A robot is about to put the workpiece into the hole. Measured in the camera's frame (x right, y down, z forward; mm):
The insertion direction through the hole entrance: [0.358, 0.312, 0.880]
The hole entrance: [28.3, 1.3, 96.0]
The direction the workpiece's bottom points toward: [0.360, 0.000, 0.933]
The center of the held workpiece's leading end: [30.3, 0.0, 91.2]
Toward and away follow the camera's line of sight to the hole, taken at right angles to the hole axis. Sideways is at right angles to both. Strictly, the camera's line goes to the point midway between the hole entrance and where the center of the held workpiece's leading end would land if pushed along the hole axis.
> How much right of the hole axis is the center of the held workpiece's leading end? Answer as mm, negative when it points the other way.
4

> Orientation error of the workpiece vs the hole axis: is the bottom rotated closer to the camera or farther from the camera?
Farther

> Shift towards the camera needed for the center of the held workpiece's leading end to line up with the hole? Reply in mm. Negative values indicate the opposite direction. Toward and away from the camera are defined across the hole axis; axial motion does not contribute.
-1
